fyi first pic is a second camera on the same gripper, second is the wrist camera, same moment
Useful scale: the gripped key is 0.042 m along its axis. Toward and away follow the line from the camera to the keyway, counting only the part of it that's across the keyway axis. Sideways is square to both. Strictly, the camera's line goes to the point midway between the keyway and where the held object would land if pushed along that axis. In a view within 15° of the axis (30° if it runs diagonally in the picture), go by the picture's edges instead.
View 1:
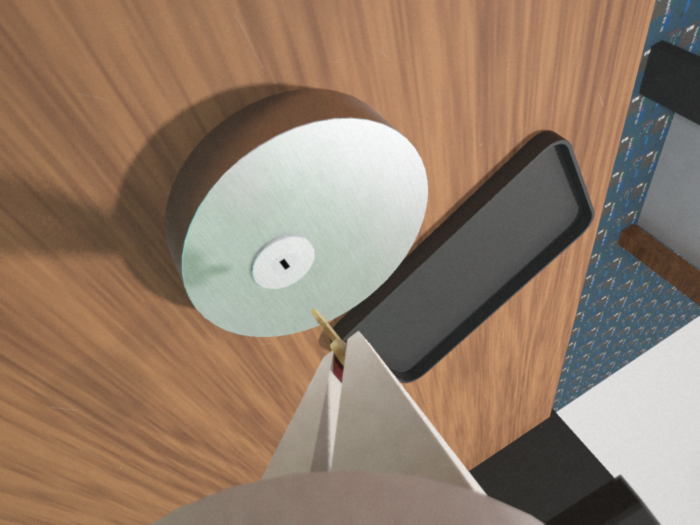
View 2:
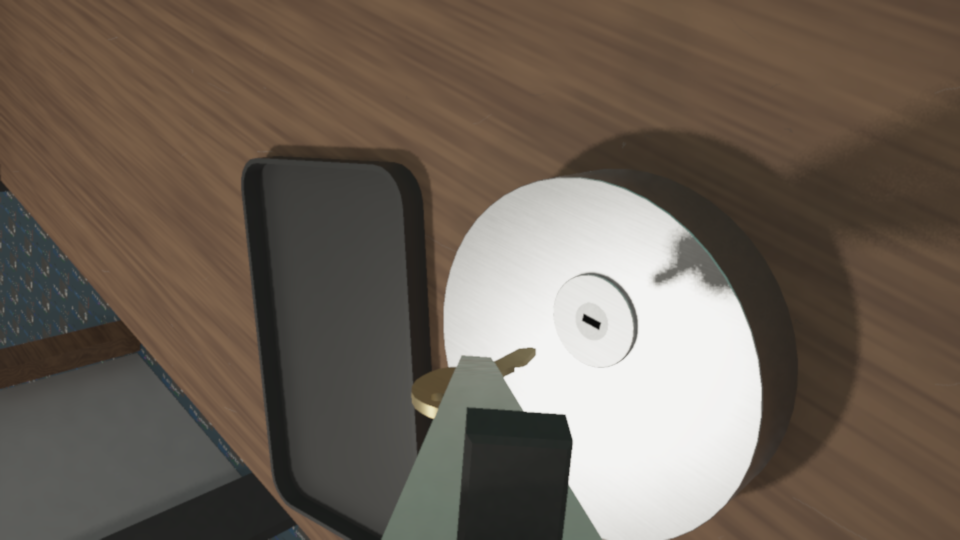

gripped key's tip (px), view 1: (313, 310)
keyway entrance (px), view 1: (284, 264)
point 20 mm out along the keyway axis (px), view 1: (303, 294)
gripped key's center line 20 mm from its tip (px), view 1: (339, 343)
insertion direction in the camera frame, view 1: [-0.47, -0.64, 0.61]
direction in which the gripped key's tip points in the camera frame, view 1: [-0.54, -0.59, 0.60]
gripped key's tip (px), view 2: (534, 350)
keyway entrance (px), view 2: (591, 321)
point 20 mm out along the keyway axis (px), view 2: (553, 338)
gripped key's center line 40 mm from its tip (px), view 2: (430, 406)
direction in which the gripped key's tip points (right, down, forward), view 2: [0.68, -0.27, 0.68]
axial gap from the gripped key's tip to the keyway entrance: 31.1 mm
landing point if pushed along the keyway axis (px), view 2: (595, 323)
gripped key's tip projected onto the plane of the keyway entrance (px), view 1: (282, 262)

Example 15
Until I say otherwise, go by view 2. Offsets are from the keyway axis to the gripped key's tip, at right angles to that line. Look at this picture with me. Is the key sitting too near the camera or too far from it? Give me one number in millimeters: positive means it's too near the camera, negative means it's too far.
+1.3 mm

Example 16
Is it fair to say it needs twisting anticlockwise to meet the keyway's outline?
No

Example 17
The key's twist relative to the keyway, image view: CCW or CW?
CCW

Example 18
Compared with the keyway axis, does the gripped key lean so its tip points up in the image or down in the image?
up

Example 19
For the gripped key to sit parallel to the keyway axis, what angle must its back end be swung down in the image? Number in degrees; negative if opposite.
-3

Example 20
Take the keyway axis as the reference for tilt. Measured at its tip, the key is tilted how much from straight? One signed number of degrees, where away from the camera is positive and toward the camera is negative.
-3°

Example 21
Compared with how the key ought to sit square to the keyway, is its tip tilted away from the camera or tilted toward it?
Toward it
